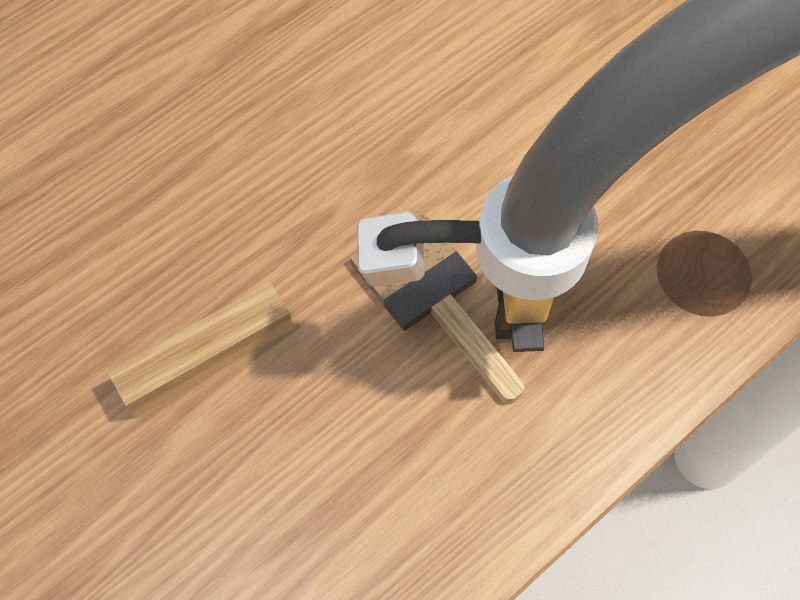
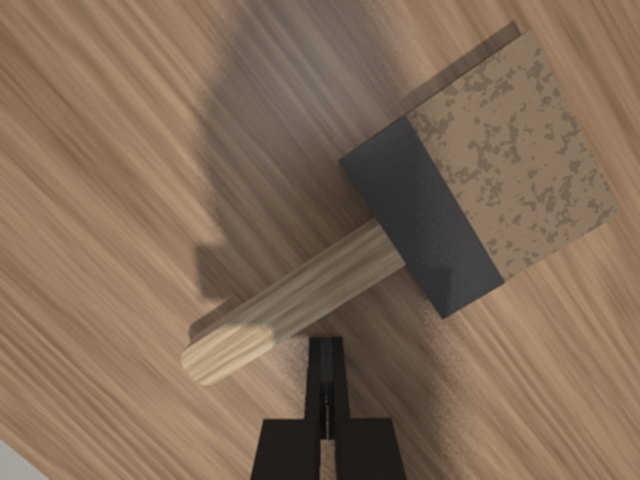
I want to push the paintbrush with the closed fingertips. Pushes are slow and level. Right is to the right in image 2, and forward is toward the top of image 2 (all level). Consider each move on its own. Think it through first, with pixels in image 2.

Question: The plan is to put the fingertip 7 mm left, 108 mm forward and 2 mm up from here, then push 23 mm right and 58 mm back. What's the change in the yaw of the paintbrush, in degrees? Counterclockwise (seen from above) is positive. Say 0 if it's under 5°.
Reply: Center of mass: [412, 226]
Path: [306, 77] to [370, 248]
Looking along the push, its line passes 17 mm right of the center of mass.
Pushing on the right turns it counterclockwise.
Answer: 32

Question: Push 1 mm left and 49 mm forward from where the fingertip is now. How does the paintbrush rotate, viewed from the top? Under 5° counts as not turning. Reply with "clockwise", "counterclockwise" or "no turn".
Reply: Center of mass: [412, 226]
Path: [326, 362] to [324, 248]
Looking along the push, its line passes 32 mm left of the center of mass.
Pushing on the left turns it clockwise.
Answer: clockwise

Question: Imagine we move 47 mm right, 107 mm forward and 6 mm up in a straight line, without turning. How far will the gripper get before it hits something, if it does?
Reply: Path of the gripper's tip: [326, 362] to [474, 79]
Height above the table: 5 mm to 10 mm
After 15 mm, a finger hits the paintbrush at [325, 314].
Answer: About 15 mm

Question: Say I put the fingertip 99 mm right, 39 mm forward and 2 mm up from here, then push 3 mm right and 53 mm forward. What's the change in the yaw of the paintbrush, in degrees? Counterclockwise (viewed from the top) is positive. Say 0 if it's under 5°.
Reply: Center of mass: [412, 226]
Path: [590, 274] to [626, 126]
Looking along the push, its line passes 69 mm right of the center of mass.
Pushing on the right turns it counterclockwise.
Answer: 17

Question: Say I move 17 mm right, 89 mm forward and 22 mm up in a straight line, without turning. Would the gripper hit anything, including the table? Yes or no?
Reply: Path of the gripper's tip: [326, 362] to [385, 133]
Height above the table: 5 mm to 27 mm
After 12 mm, a finger hits the paintbrush at [314, 319].
Answer: Yes

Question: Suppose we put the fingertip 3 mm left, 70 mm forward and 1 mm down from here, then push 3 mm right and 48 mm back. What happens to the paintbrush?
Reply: Center of mass: [412, 226]
Path: [318, 190] to [326, 312]
Looking along the push, its line passes 34 mm right of the center of mass.
Pushing on the right turns it counterclockwise.
Answer: It slides, and turns counterclockwise by about 20° (seen from above).

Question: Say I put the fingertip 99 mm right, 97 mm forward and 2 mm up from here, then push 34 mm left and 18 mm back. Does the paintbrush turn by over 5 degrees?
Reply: Center of mass: [412, 226]
Path: [623, 112] to [515, 166]
Looking along the push, its line passes 3 mm right of the center of mass.
That leaves almost no lever to turn it.
Answer: No

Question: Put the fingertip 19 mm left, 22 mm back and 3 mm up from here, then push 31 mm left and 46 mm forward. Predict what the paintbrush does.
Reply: Center of mass: [412, 226]
Path: [279, 413] to [195, 312]
Looking along the push, its line passes 87 mm left of the center of mass.
Pushing on the left turns it clockwise.
Answer: It slides, and turns clockwise by about 20° (seen from above).
